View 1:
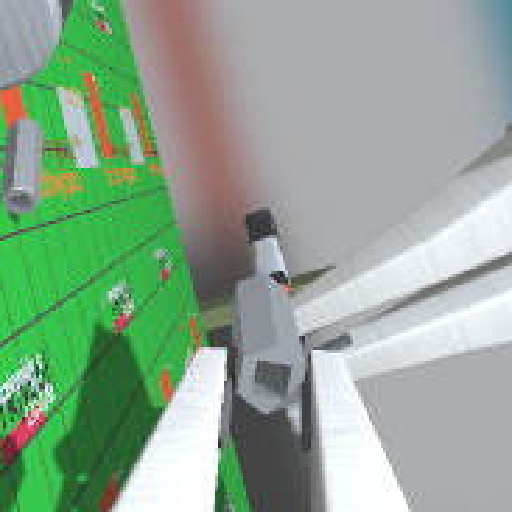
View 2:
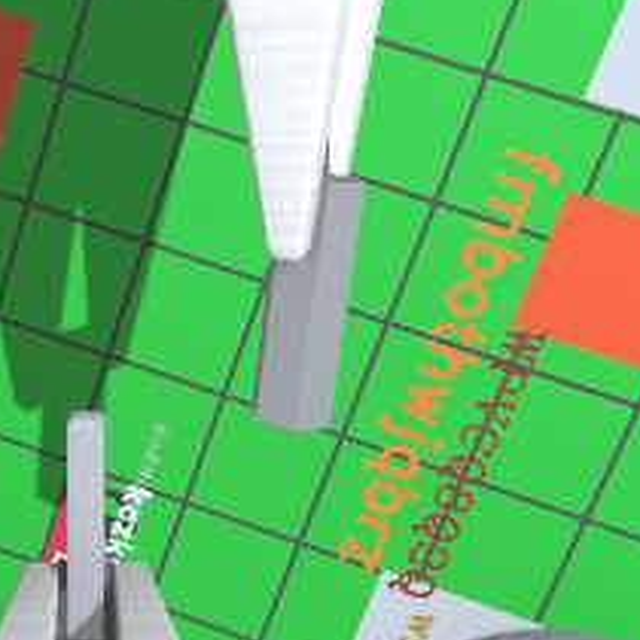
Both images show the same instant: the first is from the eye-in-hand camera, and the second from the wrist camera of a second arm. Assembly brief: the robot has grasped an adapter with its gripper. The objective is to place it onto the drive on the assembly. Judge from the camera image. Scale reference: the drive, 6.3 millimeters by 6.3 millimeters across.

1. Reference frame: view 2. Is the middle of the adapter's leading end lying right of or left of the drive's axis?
right

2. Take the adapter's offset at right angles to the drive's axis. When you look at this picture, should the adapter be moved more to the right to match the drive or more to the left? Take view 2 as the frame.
left

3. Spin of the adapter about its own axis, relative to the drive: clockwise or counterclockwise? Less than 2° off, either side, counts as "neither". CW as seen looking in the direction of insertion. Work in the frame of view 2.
clockwise

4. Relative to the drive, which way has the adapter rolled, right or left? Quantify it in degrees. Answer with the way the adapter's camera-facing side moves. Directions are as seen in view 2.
left, 30°
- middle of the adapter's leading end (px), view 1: (259,300)
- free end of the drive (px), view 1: (303,422)
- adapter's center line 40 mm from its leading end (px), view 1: (271,378)
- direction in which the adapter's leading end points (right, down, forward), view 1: [-0.09, -0.11, 0.99]
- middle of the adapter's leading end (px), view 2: (289,417)
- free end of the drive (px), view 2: (86,415)
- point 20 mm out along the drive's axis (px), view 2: (86,300)
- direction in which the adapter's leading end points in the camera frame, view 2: [-0.08, 0.97, 0.22]
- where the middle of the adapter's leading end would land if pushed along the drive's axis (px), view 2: (289,421)
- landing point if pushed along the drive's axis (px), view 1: (259,299)

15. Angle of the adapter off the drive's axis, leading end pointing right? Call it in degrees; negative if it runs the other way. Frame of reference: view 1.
0
